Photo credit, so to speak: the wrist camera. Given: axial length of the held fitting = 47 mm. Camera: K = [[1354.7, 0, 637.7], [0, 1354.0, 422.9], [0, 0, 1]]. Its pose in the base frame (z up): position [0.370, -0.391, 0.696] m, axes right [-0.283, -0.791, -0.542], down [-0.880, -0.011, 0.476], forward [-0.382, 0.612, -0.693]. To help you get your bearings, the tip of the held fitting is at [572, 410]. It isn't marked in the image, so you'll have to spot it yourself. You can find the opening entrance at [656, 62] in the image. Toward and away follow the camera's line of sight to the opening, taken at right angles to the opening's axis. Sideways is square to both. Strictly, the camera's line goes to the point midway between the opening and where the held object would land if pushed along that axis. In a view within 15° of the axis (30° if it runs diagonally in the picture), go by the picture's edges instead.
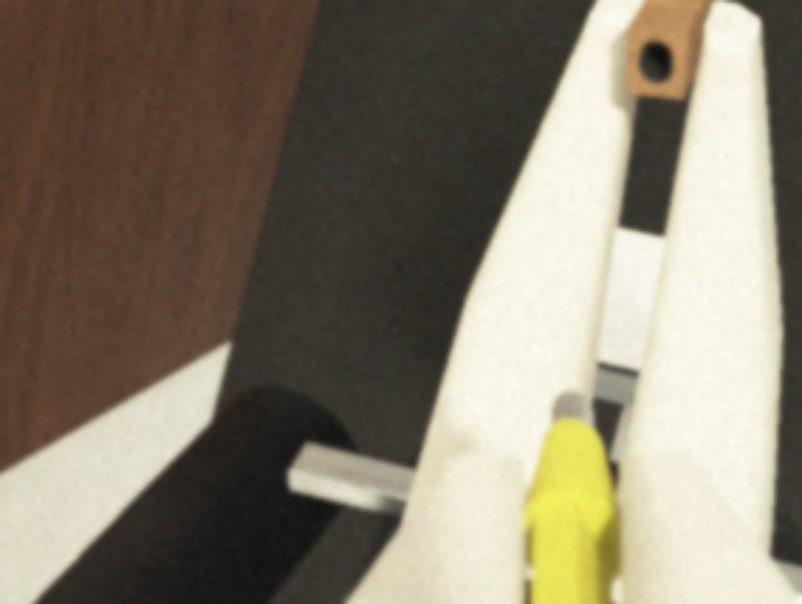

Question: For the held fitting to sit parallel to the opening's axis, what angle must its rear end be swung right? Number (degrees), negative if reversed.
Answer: -11
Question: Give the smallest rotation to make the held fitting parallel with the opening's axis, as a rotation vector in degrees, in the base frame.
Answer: [-16, -1, -3]
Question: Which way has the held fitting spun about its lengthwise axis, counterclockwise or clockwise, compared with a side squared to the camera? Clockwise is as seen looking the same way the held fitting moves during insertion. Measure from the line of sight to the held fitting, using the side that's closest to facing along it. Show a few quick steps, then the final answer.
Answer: Across its leading end, its midline runs from [555, 416] to [589, 404]
Square to the camera, that would run from [553, 410] to [590, 410]
So it's rolled about 22° counterclockwise
So: counterclockwise
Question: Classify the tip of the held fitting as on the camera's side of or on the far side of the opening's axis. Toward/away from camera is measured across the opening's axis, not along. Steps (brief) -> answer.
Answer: Leading end at [572, 410], opening at [656, 62]
Gap along the axis ≈ 64.7 mm
Pushed straight in, it lands at [686, 140]
Its miss has a component of 56.6 px away from the camera
Scale that way ≈ 6.8 px/mm
Offset = 56.6 / 6.8 = 8.3 mm
So: far side
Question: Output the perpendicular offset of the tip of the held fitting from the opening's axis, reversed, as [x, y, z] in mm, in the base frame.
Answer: [11.5, -0.1, 1.9]
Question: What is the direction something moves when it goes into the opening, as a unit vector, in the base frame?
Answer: [0.16, 0.32, -0.93]
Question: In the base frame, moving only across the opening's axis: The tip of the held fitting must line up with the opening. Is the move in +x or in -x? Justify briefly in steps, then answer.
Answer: Move right ≈ -8.2 mm, along [-0.66, -0.67, -0.34]
Move away from the camera ≈ -8.3 mm, along [-0.74, 0.67, 0.11]
x: -8.2 × -0.66 + -8.3 × -0.74 = 11.6 mm
So: +x
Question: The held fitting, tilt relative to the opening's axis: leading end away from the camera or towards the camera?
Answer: away
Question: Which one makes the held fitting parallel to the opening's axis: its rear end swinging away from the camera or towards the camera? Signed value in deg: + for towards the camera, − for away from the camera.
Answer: -12
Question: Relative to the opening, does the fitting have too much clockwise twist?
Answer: No.
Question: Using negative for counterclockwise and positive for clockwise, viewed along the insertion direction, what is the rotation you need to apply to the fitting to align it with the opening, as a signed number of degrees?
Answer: +23°
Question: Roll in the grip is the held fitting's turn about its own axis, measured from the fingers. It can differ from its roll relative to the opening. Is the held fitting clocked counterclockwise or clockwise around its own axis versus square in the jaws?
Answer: counterclockwise
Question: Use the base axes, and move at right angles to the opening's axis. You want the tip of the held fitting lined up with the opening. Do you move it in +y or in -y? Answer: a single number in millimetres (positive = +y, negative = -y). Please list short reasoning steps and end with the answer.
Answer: Move right ≈ -8.2 mm, along [-0.66, -0.67, -0.34]
Move away from the camera ≈ -8.3 mm, along [-0.74, 0.67, 0.11]
y: -8.2 × -0.67 + -8.3 × 0.67 = -0.1 mm
So: -0.1
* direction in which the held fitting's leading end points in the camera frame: [-0.05, -0.50, 0.87]
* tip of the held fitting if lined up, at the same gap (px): [525, 314]
